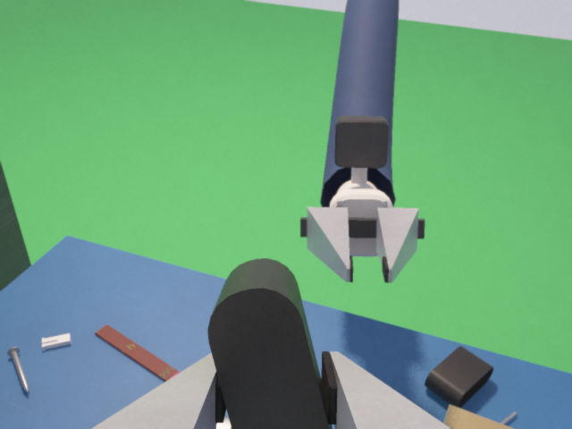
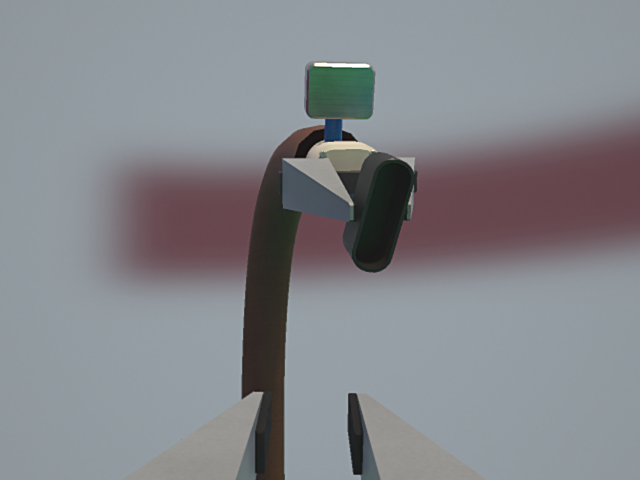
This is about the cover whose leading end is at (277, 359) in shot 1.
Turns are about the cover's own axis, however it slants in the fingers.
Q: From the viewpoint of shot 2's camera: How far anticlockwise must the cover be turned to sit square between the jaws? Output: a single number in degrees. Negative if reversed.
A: 14.7
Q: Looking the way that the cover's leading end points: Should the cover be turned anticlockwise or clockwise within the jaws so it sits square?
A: clockwise
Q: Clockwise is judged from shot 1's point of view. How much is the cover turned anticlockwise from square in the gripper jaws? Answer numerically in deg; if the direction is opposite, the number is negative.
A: 14.7
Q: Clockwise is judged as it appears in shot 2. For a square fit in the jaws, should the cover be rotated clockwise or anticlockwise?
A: anticlockwise
